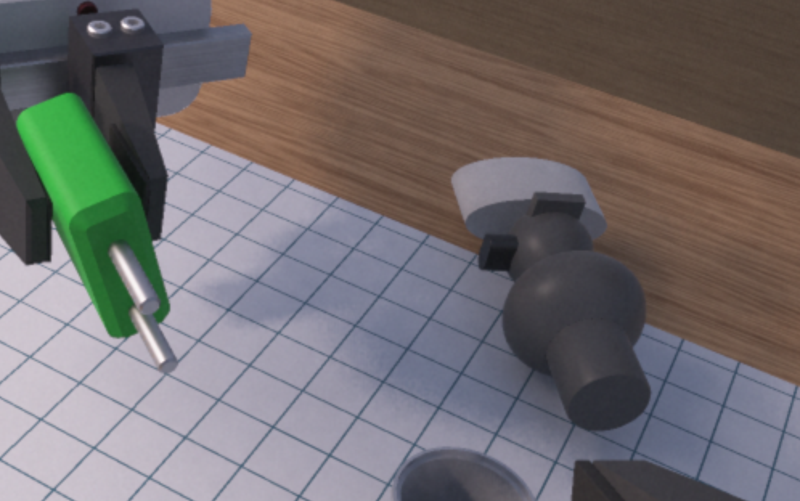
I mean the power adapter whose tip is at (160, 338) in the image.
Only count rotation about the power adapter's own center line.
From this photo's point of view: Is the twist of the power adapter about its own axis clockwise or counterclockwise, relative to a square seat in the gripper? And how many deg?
counterclockwise, 17 deg

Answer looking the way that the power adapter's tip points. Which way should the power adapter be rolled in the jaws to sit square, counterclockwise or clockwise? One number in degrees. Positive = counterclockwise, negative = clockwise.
17

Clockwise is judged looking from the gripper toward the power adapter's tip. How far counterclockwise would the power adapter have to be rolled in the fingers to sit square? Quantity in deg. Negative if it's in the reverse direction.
17
